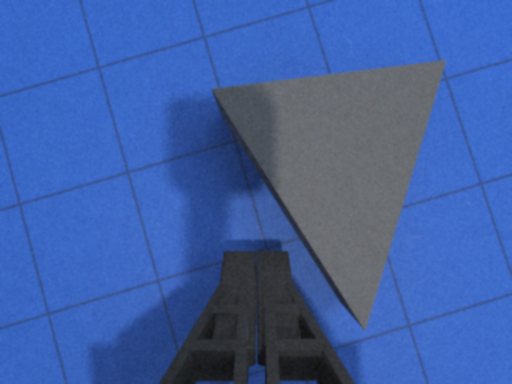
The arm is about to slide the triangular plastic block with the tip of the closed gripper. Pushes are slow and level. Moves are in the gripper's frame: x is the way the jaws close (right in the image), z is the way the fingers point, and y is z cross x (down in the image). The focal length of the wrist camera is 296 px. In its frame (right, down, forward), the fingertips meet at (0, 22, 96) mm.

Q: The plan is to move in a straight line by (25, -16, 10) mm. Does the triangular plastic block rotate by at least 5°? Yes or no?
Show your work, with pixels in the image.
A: The push goes from (256, 259) to (330, 200).
In the image, it goes mostly right.
The center of mass is at (330, 163).
The push's line passes below the center of mass.
Pushing right, below the center of mass, turns it counterclockwise.
Answer: Yes
